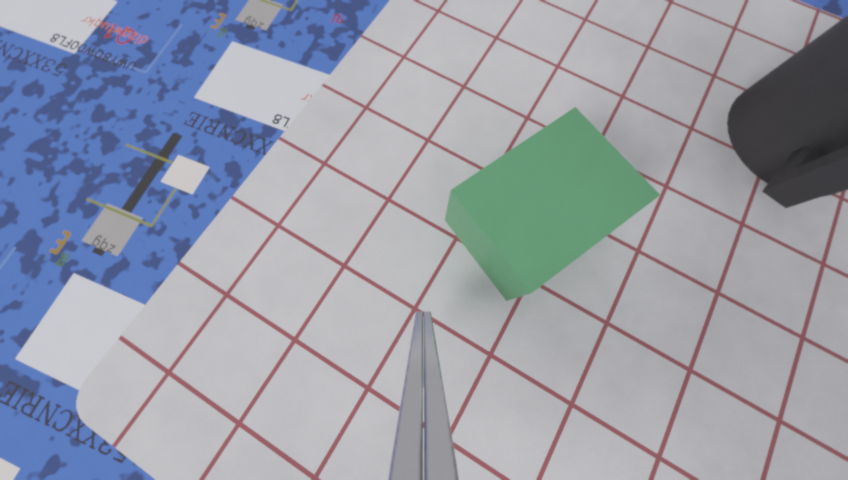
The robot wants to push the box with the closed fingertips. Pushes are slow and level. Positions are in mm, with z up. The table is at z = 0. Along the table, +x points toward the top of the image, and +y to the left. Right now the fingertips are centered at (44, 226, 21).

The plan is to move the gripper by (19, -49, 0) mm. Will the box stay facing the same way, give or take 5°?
No
